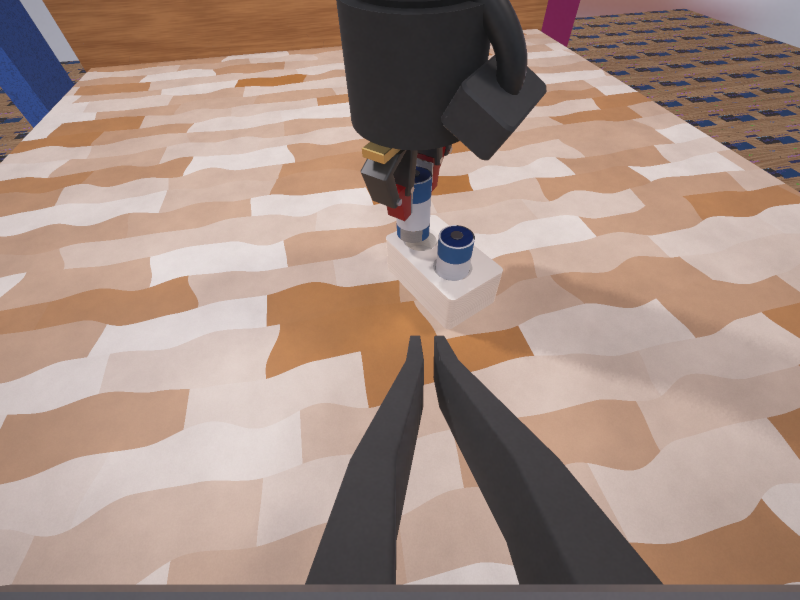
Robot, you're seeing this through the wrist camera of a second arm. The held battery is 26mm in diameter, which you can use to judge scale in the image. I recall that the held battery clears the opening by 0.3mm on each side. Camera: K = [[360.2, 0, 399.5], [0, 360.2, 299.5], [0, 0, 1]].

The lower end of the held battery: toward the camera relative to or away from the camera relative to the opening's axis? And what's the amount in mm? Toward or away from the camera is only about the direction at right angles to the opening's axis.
9.2 mm toward
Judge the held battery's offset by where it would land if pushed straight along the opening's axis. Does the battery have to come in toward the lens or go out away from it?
out
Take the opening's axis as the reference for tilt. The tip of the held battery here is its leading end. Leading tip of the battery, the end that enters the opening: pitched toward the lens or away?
Toward the lens
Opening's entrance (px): (420, 238)
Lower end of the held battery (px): (413, 233)
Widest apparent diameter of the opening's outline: 32 px
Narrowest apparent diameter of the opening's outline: 21 px
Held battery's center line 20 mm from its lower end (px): (413, 211)
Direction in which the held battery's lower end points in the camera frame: [0.02, 0.69, 0.73]
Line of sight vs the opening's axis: 49.3 degrees
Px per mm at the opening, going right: 1.2
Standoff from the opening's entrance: 13.4 mm
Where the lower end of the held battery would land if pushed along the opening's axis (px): (412, 245)
